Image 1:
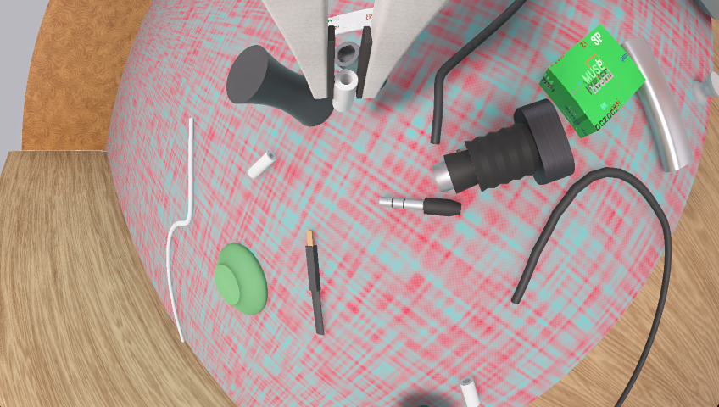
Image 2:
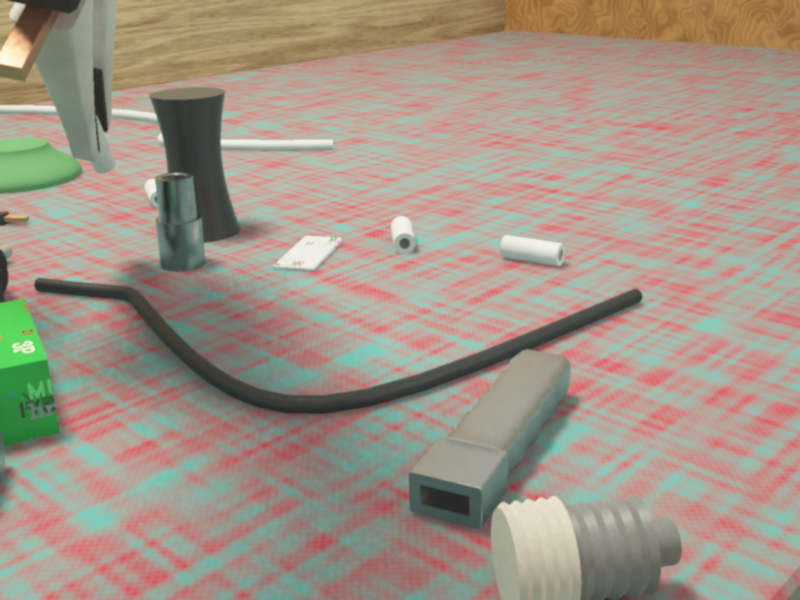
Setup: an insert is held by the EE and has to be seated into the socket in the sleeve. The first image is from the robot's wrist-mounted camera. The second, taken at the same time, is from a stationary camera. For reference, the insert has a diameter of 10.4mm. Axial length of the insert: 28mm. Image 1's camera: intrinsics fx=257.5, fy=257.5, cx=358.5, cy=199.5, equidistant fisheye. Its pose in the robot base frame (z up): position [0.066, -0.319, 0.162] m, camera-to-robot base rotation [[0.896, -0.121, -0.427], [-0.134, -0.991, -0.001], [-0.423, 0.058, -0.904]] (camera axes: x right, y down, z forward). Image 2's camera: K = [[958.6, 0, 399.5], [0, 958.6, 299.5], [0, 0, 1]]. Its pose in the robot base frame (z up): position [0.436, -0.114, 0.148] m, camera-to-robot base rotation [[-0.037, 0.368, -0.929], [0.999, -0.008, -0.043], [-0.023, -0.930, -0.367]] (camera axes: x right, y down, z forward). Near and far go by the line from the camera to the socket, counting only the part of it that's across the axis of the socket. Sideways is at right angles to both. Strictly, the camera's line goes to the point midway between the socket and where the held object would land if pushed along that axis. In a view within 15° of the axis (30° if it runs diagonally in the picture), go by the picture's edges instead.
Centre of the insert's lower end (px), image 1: (342, 102)
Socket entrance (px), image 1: (345, 53)
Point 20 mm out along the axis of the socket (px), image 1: (327, 37)
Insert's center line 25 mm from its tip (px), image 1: (345, 82)
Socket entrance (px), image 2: (173, 176)
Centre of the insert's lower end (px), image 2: (104, 165)
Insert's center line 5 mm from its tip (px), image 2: (101, 157)
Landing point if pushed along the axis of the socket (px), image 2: (105, 175)
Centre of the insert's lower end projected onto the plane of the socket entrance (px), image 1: (346, 105)
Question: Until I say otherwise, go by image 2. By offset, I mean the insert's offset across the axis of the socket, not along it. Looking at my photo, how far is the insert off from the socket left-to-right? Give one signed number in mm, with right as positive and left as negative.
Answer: -29.7 mm
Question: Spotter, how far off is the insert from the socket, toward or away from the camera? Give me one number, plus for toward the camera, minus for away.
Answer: -13.5 mm
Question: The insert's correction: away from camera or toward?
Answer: Toward the camera.
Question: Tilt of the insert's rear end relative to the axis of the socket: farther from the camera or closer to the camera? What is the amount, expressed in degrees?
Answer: Closer, 30°
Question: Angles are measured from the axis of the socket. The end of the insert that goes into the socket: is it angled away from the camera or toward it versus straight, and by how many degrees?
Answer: Away from the camera, 30°
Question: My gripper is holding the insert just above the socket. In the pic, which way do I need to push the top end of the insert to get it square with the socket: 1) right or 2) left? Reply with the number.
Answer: 1
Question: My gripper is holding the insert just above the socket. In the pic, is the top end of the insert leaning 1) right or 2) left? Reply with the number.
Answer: 2
